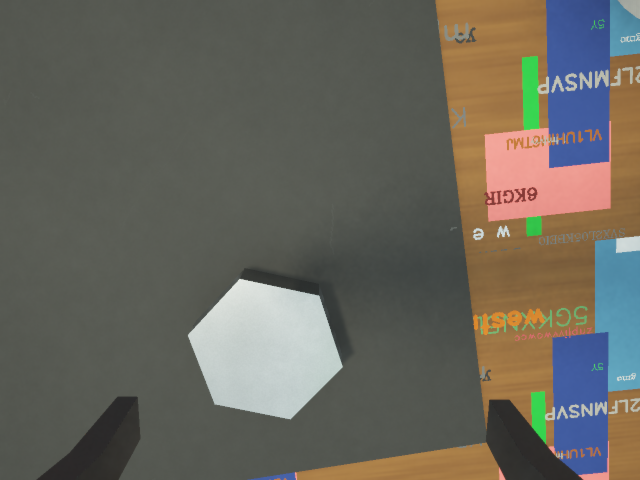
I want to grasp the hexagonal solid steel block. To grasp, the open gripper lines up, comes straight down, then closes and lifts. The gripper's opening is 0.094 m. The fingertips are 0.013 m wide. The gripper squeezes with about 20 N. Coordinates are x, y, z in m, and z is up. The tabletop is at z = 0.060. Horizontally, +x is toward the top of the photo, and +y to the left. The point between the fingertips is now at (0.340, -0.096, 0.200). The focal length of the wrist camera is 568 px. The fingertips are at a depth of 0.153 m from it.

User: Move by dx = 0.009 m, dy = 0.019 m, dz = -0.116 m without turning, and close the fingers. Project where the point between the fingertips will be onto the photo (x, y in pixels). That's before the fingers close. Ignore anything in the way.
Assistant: (274, 268)

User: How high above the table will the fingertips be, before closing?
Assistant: 0.023 m

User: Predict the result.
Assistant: The fingers miss it, and close on air.

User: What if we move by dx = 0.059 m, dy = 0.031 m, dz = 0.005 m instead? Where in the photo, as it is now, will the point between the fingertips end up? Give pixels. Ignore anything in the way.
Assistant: (183, 208)

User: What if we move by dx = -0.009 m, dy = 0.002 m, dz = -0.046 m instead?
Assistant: (309, 372)
